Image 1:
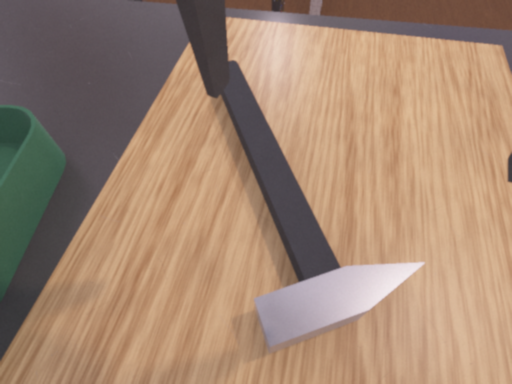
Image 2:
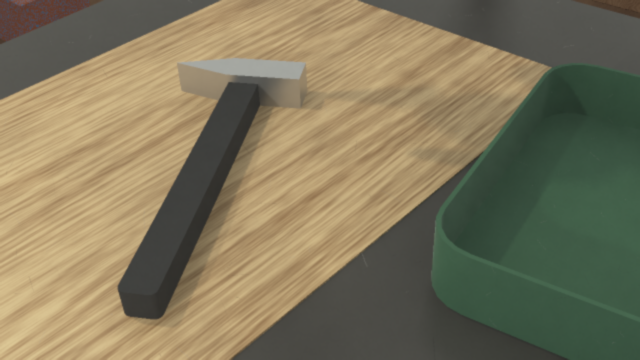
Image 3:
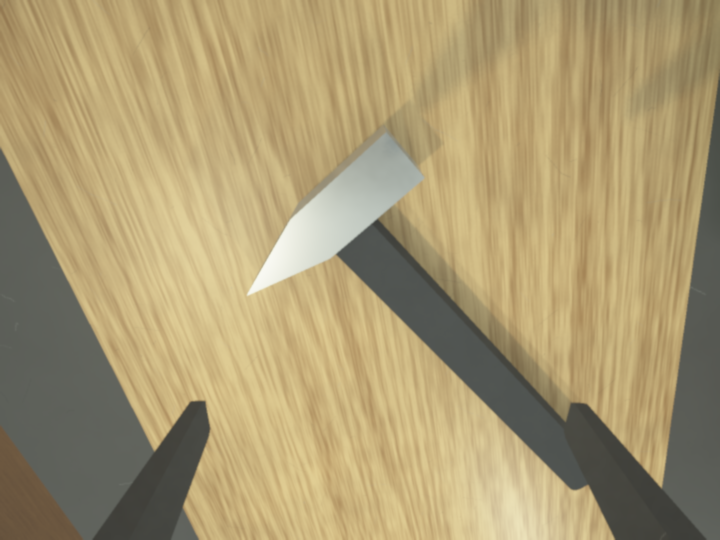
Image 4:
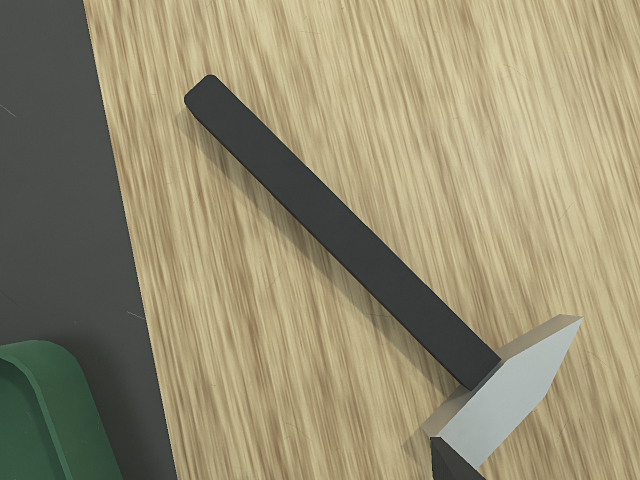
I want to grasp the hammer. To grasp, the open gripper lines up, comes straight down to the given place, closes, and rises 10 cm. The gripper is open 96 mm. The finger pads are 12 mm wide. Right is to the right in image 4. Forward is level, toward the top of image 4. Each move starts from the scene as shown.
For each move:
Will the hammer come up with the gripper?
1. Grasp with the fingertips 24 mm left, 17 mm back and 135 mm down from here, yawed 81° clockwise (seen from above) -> No.
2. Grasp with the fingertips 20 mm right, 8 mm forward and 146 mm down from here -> No.
